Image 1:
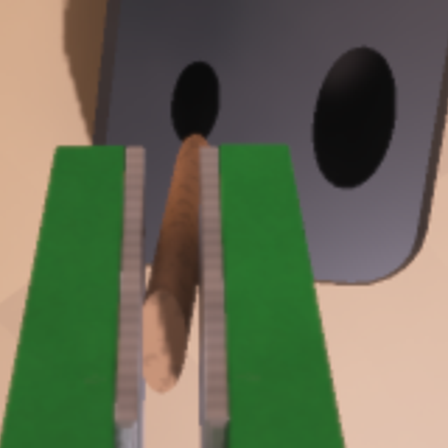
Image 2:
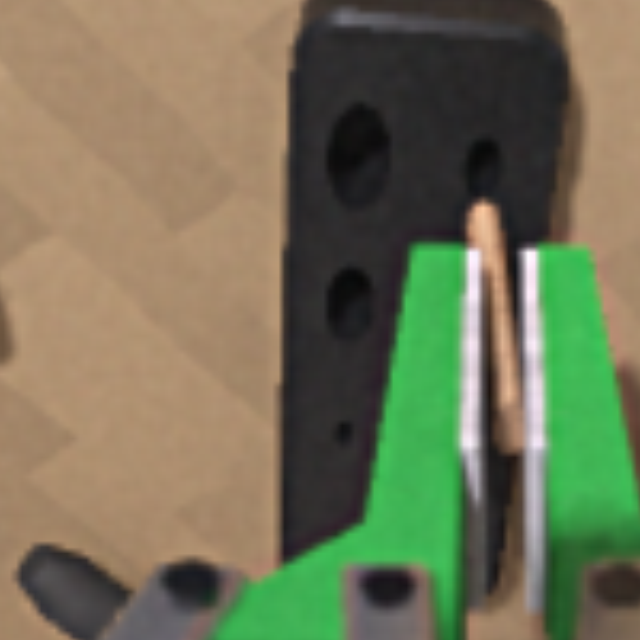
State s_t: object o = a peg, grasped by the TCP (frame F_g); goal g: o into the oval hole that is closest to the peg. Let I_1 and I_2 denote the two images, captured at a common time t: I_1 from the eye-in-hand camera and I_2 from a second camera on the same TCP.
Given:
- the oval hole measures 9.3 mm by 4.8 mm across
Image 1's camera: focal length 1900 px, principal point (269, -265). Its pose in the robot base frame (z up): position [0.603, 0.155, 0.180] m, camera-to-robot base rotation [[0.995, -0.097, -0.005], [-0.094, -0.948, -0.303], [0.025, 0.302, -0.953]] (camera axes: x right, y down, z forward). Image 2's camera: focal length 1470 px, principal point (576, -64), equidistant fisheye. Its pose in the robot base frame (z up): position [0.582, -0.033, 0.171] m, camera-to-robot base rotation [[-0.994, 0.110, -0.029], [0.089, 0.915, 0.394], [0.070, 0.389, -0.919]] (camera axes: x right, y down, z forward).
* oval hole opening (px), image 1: (195, 103)
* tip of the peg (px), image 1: (195, 177)
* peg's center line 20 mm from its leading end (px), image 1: (175, 275)
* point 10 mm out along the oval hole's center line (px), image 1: (194, 155)
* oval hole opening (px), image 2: (483, 167)
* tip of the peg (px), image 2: (484, 229)
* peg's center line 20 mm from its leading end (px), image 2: (500, 351)
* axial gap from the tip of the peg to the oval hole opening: 13.8 mm
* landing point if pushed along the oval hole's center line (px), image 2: (482, 167)
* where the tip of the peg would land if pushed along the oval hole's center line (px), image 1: (196, 104)

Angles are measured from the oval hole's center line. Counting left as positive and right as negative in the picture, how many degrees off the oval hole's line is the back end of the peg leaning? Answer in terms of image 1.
4°

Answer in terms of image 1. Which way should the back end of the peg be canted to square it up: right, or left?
It should be canted right.

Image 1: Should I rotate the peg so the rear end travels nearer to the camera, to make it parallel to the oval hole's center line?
no

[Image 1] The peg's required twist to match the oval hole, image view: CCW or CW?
CW

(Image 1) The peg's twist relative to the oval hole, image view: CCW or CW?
CCW
